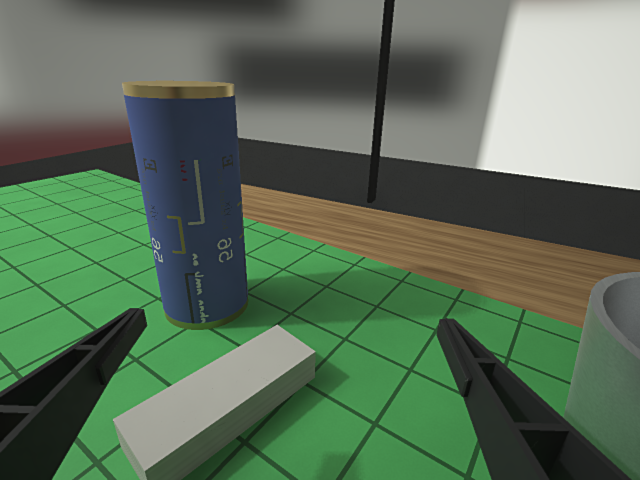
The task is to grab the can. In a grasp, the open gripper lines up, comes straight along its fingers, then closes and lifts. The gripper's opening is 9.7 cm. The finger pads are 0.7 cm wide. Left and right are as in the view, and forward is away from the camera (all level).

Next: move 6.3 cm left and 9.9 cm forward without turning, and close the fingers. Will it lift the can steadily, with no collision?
Yes
